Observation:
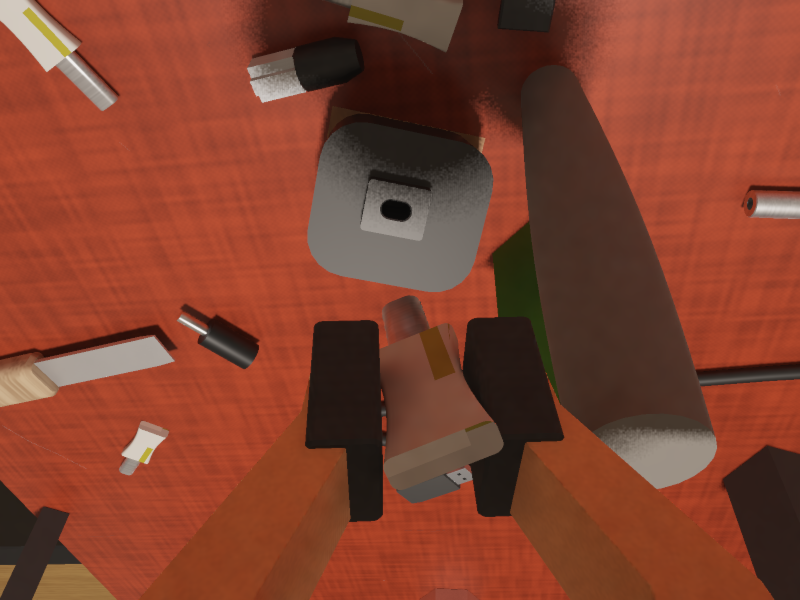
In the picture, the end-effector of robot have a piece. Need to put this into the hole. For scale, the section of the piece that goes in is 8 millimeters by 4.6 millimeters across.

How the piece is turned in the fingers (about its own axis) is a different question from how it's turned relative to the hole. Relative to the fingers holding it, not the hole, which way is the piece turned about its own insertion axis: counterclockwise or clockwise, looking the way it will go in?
Counterclockwise

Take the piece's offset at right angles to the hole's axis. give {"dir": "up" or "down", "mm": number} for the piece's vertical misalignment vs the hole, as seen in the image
{"dir": "down", "mm": 4.1}

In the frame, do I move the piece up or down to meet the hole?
up

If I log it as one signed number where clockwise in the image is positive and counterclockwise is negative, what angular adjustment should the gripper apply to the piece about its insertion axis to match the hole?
33°

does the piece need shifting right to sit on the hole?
yes

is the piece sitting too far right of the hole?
no

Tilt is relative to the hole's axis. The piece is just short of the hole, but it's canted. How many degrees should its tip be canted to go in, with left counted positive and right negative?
-4°
